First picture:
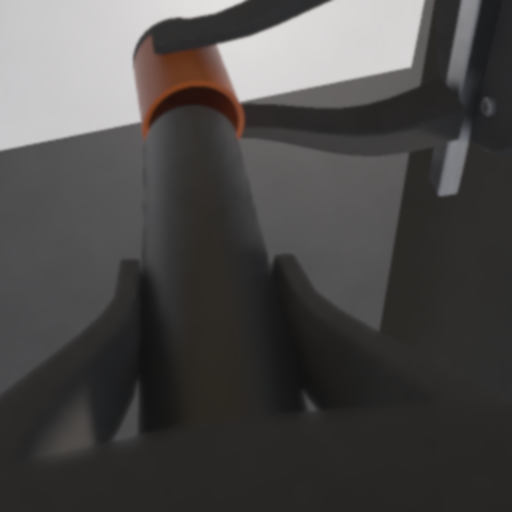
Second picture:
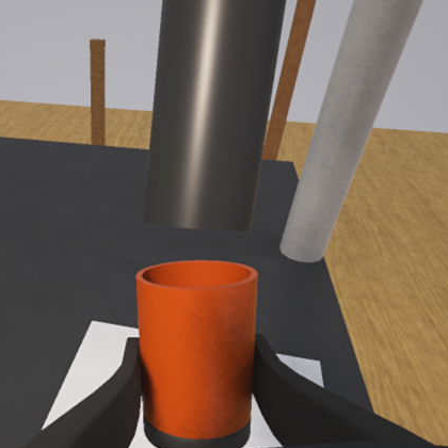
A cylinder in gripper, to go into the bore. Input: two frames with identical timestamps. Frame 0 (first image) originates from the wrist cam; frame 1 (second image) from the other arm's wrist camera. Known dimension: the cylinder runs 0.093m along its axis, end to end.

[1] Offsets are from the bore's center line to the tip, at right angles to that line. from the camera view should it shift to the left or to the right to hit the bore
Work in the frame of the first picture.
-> to the right

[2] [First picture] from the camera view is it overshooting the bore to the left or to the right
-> to the left

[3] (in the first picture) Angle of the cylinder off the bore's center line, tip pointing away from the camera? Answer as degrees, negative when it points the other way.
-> 7.8

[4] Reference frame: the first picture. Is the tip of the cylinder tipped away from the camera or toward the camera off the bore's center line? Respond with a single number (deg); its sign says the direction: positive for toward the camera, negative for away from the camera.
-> -7.8

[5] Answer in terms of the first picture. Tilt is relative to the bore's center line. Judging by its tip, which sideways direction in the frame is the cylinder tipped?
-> Right

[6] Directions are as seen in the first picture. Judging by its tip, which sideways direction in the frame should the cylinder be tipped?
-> Left

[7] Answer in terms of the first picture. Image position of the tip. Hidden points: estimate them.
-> (190, 149)

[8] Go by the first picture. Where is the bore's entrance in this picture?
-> (193, 127)

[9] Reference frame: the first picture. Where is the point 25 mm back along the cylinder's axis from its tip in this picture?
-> (196, 203)

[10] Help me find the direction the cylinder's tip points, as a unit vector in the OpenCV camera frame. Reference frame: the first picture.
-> [0.06, -0.58, 0.82]

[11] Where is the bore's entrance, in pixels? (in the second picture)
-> (195, 273)

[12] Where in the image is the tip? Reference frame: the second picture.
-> (195, 225)

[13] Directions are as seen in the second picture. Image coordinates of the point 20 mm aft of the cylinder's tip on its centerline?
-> (207, 126)

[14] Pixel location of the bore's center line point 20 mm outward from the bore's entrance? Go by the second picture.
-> (195, 178)

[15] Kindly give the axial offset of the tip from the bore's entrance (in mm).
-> 10.1

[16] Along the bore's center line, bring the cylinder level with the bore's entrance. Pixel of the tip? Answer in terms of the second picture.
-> (195, 271)

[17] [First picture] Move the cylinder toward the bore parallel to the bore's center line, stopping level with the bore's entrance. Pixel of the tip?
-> (185, 128)

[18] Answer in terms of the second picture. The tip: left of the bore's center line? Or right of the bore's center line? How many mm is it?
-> 0.1 mm right

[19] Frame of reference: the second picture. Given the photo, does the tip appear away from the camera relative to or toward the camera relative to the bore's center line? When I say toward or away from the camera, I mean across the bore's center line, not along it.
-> away

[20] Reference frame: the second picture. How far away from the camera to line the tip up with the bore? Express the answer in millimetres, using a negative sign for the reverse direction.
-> -2.0
